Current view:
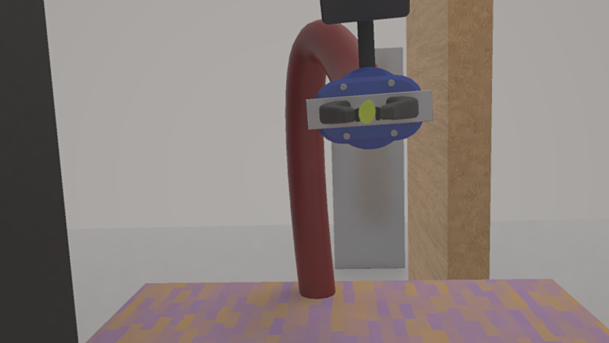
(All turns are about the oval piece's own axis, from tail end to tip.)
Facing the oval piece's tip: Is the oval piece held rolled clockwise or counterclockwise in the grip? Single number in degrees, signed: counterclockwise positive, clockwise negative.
-10
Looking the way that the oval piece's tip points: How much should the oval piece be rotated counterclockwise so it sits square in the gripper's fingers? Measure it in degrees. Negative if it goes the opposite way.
-10
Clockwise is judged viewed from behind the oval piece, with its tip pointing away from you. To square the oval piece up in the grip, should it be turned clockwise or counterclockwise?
clockwise
